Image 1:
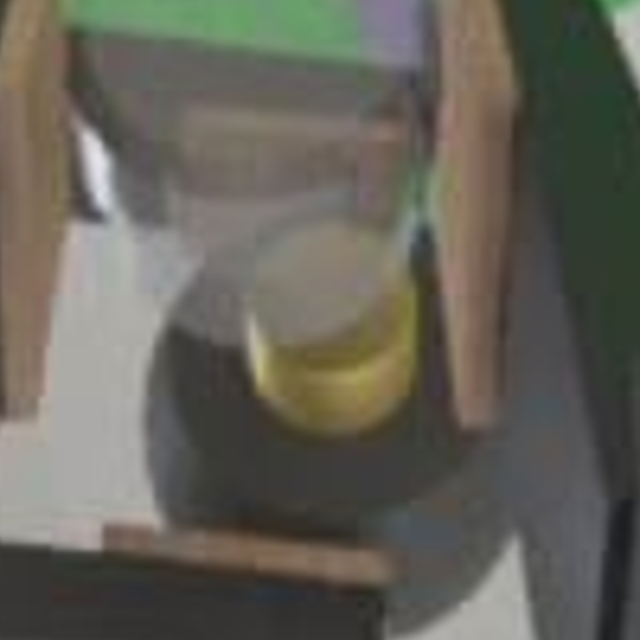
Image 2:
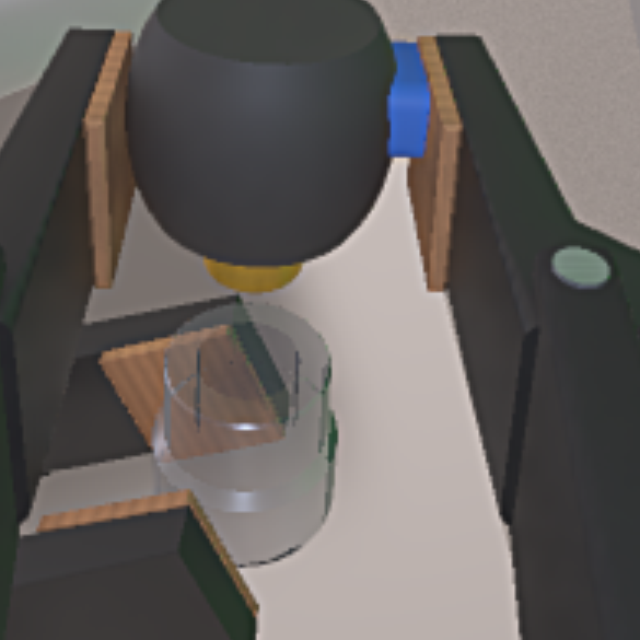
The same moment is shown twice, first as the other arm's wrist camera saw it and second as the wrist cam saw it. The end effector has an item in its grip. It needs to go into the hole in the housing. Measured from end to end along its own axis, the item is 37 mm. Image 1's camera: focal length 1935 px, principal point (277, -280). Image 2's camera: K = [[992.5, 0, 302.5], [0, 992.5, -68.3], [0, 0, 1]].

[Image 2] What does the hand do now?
Move the item 4.7 mm nearer to the camera. Then guide it straight in.

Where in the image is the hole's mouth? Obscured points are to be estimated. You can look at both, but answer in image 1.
(265, 211)

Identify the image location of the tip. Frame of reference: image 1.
(330, 297)

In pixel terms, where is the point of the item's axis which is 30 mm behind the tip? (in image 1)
(342, 457)

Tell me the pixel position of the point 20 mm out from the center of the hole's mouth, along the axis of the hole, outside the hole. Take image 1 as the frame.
(275, 340)

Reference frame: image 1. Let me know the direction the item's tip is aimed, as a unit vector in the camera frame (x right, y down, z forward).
[-0.05, -0.70, -0.72]

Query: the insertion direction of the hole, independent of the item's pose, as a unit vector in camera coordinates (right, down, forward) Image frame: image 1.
[-0.04, -0.71, -0.70]

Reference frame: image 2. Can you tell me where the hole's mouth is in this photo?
(248, 359)

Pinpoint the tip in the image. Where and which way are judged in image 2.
(253, 260)

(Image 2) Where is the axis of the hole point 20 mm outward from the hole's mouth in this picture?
(252, 235)

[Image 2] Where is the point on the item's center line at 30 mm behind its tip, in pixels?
(266, 61)

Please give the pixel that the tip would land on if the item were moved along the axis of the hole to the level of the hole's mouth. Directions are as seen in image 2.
(250, 333)

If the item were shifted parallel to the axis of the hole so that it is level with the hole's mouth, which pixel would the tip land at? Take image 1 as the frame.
(327, 214)

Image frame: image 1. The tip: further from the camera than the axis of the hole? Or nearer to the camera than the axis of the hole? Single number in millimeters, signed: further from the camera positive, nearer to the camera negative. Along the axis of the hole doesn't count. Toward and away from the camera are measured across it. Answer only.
-0.6
